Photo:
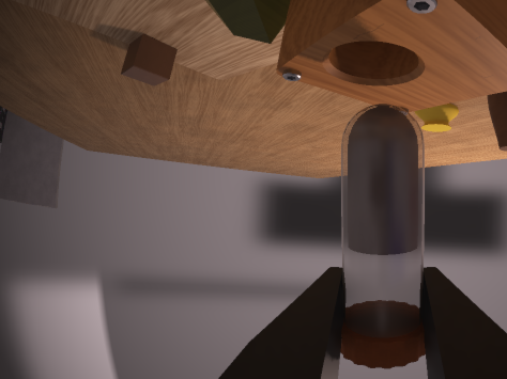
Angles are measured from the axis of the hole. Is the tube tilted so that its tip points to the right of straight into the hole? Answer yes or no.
no

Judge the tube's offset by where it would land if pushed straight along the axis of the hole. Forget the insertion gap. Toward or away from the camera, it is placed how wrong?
Too far away from the camera

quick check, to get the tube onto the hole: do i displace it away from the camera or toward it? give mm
toward the camera, 6.6 mm

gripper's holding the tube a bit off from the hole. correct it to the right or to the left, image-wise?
to the left

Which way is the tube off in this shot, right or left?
It's off to the right.

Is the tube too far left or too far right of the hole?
right

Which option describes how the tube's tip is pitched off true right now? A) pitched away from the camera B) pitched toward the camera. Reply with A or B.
B

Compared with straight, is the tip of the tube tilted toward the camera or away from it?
The tip is tilted 7° toward the camera.

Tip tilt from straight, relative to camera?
7° toward the camera.
